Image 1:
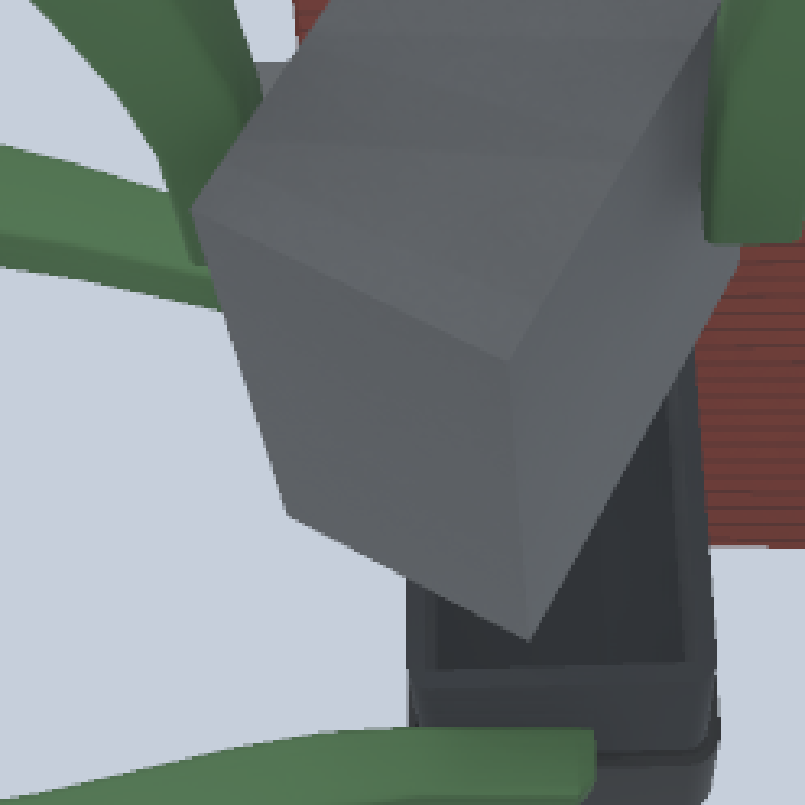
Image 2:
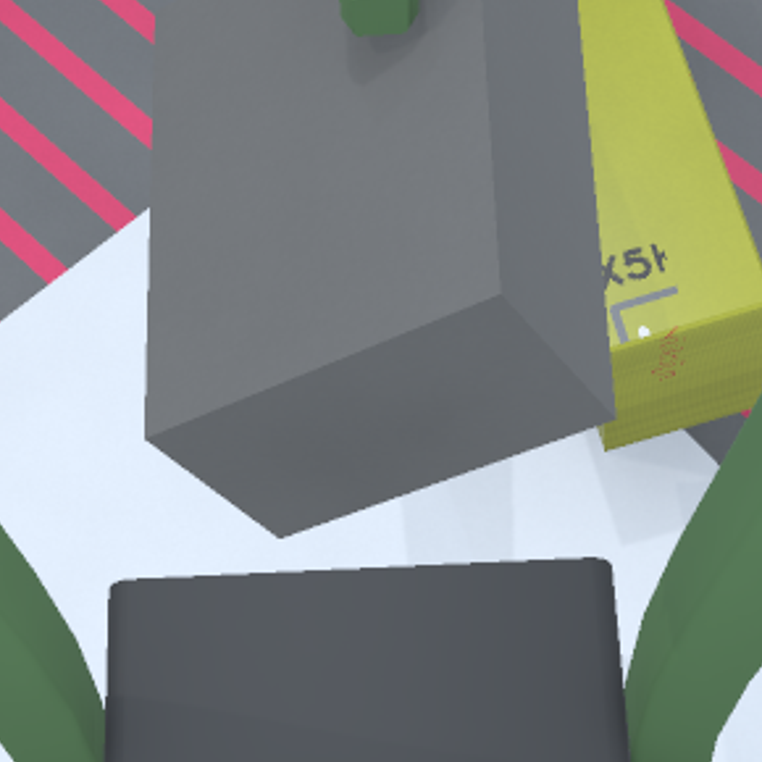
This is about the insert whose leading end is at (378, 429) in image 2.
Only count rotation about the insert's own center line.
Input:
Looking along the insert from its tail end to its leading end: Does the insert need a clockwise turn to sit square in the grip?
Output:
No
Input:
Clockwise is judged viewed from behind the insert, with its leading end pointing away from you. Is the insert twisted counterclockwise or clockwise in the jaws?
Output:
Clockwise
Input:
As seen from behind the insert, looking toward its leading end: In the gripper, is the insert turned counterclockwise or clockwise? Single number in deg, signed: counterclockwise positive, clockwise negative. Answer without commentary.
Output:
-30
